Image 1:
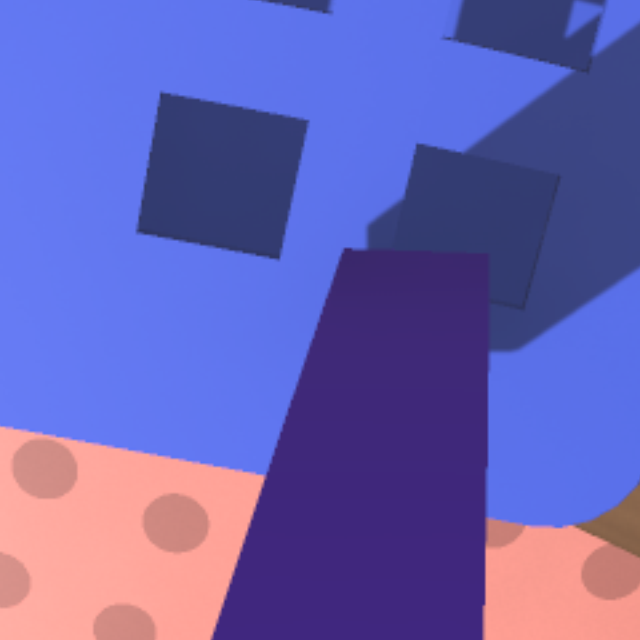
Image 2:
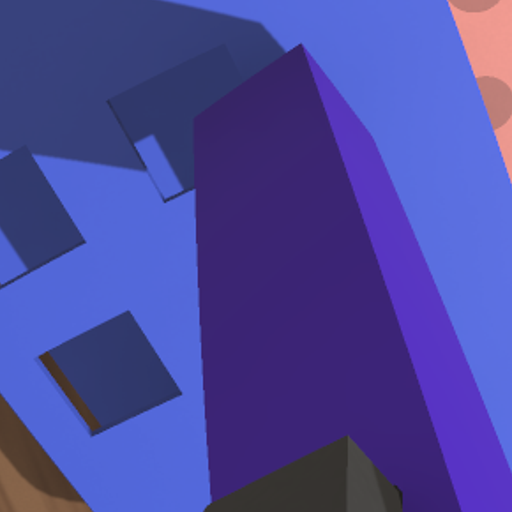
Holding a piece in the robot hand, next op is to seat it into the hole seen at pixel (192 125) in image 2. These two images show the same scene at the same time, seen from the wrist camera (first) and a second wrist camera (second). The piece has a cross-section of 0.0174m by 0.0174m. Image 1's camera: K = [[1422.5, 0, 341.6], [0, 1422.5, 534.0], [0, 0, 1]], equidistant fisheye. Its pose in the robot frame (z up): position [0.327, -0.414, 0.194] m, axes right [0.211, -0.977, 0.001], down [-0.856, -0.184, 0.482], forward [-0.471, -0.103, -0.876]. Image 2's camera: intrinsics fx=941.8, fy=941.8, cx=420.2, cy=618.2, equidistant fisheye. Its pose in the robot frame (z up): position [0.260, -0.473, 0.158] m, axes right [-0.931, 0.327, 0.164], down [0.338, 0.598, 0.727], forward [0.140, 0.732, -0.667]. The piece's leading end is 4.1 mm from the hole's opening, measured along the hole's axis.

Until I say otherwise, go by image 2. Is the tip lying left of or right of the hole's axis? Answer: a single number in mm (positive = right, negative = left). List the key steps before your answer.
Tip at (284, 126), hole at (192, 125)
Gap along the axis ≈ 4.1 mm
Pushed straight in, it lands at (283, 118)
Its miss has a component of 90.4 px right
Scale that way ≈ 7.25 px/mm
Offset = 90.4 / 7.25 = 12.5 mm
Answer: 12.5

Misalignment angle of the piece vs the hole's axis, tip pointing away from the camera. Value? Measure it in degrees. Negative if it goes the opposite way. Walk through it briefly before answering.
Tip at (284, 126)
50 mm back along its center line: (332, 327)
If it were straight, that would be at (307, 287)
The difference has a component of 41.7 px away from the camera
At about 9.58 px/mm, that's 41.7 / 9.58 = 4.4 mm
Its rear end leans asin(4.4 / 50) = 5° that way, so its tip points towards the camera
Answer: -5

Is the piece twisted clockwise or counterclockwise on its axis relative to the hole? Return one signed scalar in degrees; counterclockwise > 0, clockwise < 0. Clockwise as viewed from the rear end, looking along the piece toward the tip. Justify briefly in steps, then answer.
Across its tip, its midline runs from (232, 162) to (338, 90)
Matched to the hole, that would run from (225, 152) to (344, 101)
So it's rolled about 12° counterclockwise
Answer: 12

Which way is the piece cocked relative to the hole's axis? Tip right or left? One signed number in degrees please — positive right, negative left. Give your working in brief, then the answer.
Tip at (284, 126)
50 mm back along its center line: (332, 327)
If it were straight, that would be at (307, 287)
The difference has a component of 27.2 px right
At about 10.98 px/mm, that's 27.2 / 10.98 = 2.5 mm
Its rear end leans asin(2.5 / 50) = 3° that way, so its tip points left
Answer: -3
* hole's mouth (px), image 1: (471, 228)
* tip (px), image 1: (415, 319)
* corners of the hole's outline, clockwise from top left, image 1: (416, 142), (561, 175), (523, 310), (383, 280)
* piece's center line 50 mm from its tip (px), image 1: (385, 505)
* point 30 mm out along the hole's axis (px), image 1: (496, 311)
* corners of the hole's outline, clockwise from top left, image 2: (106, 100), (224, 43), (277, 151), (164, 203)
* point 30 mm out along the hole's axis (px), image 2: (181, 202)
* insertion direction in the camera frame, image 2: [-0.16, -0.73, 0.67]
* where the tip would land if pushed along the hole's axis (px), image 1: (413, 308)

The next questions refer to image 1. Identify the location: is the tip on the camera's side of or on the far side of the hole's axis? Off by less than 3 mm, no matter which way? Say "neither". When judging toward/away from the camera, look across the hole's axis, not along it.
far side

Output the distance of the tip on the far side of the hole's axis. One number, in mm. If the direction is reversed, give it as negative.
8.6
